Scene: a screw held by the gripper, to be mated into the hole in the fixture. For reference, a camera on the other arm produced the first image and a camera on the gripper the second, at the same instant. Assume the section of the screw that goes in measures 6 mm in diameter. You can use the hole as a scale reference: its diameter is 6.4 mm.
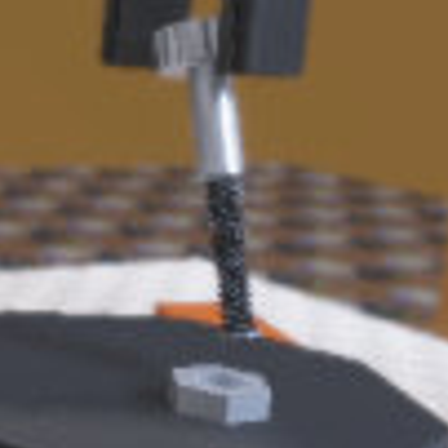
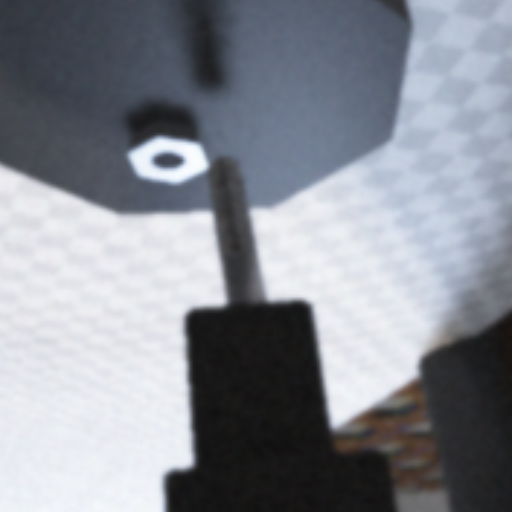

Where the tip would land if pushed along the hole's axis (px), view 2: [222, 150]
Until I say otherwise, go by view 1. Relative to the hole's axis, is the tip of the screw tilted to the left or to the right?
Right
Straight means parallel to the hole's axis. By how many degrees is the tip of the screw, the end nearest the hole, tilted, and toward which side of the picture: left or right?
13° to the right
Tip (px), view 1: [239, 336]
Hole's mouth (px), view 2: [168, 160]
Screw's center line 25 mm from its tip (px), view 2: [242, 279]
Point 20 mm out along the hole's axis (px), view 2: [167, 266]
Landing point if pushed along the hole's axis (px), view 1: [236, 362]
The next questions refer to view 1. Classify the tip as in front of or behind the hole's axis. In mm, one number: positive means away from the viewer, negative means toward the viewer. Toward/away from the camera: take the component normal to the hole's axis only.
9.4
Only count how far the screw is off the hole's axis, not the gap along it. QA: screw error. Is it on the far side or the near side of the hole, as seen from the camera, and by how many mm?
Far side, 9.4 mm
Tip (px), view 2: [223, 169]
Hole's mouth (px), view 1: [220, 380]
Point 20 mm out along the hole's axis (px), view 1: [239, 230]
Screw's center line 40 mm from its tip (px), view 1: [206, 47]
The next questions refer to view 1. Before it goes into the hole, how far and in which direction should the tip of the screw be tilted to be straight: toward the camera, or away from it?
13° away from the camera
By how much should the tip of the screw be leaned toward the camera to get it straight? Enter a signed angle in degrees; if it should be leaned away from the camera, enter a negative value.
-13°
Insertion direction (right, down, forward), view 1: [-0.06, 0.97, 0.23]
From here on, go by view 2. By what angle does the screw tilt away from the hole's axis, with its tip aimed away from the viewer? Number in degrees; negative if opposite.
18
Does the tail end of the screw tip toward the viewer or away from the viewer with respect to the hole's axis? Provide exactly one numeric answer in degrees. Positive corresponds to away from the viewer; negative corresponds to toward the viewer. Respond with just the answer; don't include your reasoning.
-18
